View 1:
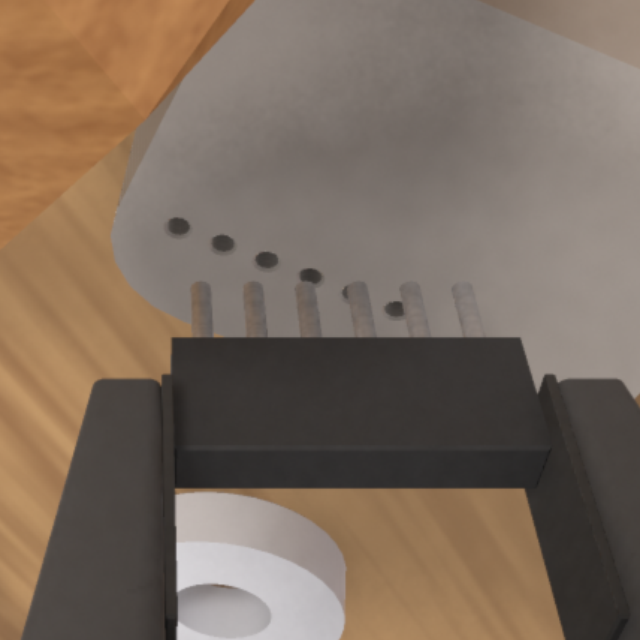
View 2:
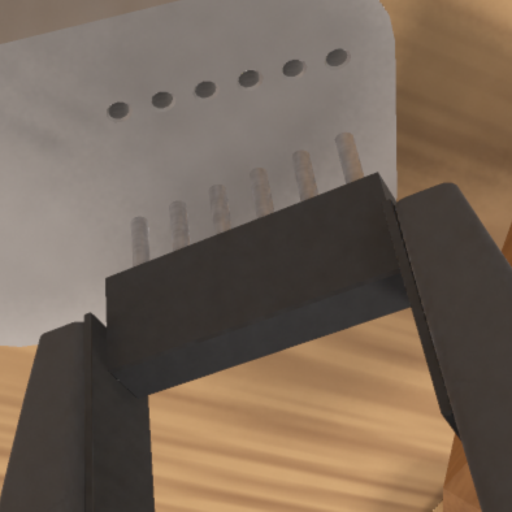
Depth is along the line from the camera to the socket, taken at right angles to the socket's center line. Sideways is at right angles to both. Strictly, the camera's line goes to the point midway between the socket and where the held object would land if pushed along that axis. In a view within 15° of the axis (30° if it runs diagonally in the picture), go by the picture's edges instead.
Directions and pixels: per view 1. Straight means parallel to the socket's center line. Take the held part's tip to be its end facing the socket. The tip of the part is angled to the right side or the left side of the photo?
It is angled to the left side.
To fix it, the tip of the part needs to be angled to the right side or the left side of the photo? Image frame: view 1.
It needs to be angled to the right side.
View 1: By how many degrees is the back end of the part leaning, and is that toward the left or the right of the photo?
8°, toward the right.
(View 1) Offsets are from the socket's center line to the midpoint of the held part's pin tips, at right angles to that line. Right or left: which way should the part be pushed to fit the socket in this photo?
It should be pushed to the left.
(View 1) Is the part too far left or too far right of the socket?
right
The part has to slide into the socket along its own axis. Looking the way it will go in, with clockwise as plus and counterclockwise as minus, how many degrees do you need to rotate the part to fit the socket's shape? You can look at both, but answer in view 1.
+21°
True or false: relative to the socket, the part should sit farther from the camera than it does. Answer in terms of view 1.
True
